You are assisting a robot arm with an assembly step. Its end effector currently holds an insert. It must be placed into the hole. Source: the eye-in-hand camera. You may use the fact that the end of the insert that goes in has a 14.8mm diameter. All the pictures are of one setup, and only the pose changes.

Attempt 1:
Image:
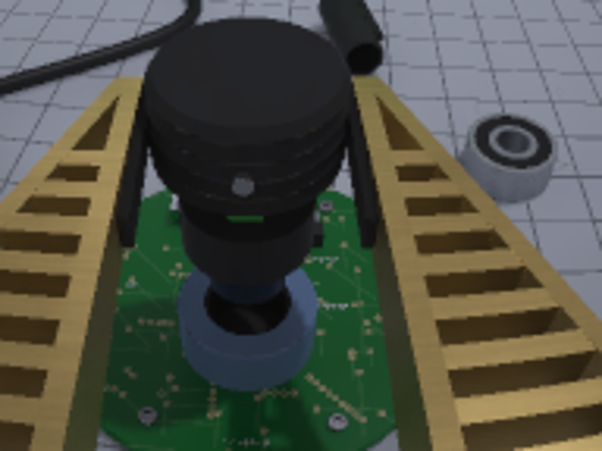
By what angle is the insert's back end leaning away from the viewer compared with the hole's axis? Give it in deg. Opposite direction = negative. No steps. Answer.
0
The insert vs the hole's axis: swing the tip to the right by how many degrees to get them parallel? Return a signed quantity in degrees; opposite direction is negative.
0
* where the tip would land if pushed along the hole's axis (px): (247, 300)

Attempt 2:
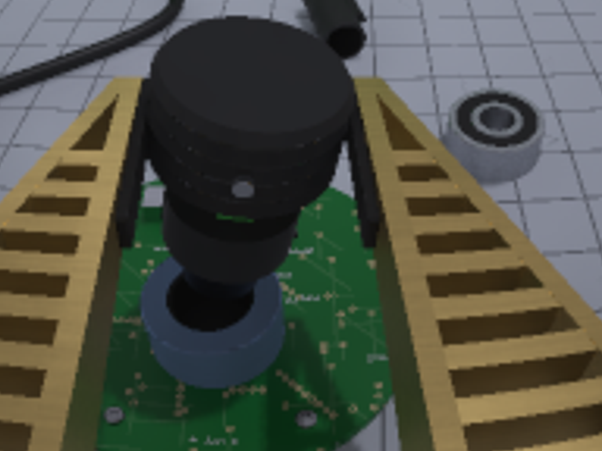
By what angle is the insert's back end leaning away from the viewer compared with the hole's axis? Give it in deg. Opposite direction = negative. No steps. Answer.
-3
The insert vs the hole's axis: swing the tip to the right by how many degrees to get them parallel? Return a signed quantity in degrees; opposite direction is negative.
12
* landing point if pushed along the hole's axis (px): (222, 286)

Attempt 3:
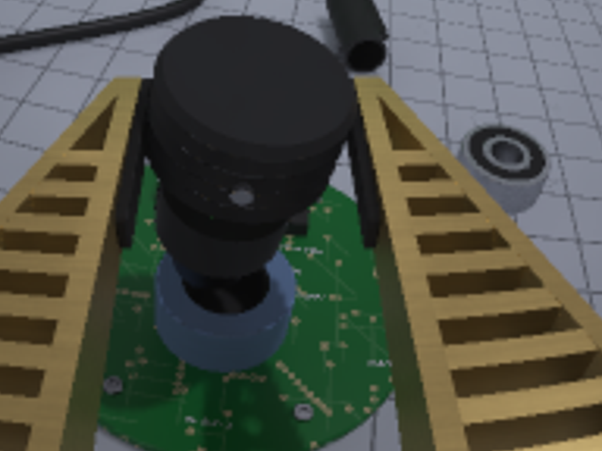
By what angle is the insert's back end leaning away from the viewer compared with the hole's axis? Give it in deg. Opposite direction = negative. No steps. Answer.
-5
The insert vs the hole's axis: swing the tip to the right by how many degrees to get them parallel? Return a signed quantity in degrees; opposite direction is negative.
6
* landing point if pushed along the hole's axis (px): (207, 272)

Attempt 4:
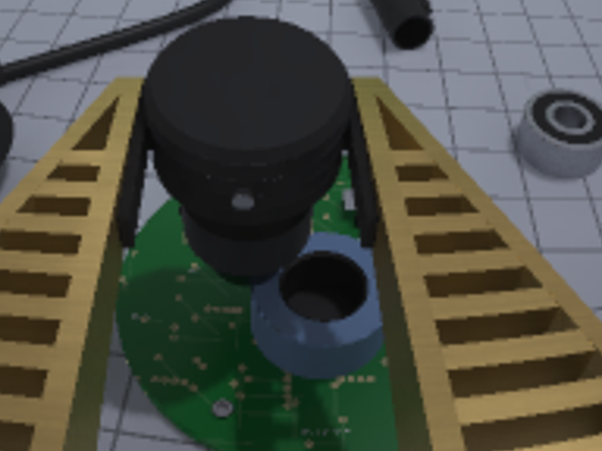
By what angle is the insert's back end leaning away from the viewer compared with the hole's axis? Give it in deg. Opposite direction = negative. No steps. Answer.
-6
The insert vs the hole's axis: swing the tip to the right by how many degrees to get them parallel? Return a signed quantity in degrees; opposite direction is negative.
1
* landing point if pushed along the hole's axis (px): (247, 259)

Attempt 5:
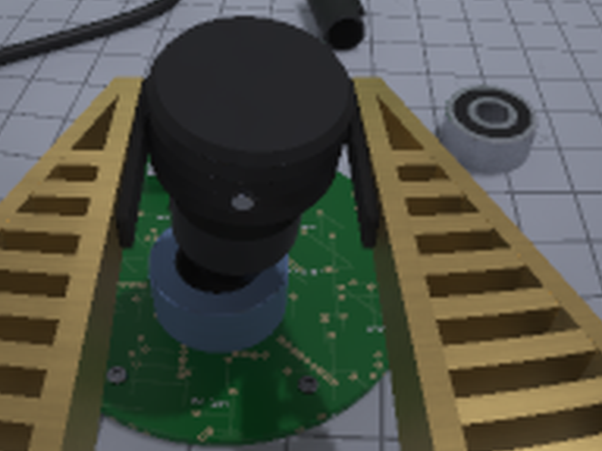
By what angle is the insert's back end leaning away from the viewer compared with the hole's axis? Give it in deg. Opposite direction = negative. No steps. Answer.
-9
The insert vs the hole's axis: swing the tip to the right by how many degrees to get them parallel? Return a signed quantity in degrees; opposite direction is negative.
4
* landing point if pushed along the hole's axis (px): (230, 259)

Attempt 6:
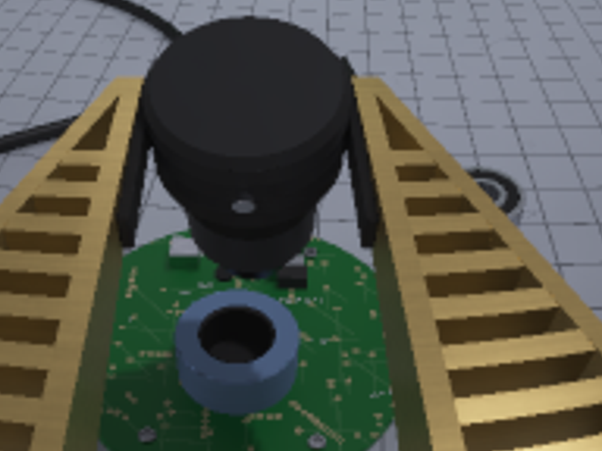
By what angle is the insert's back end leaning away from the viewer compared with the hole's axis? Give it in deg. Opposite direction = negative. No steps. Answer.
-15
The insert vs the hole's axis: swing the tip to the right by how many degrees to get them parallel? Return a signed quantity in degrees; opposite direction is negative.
-2
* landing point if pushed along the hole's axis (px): (252, 333)
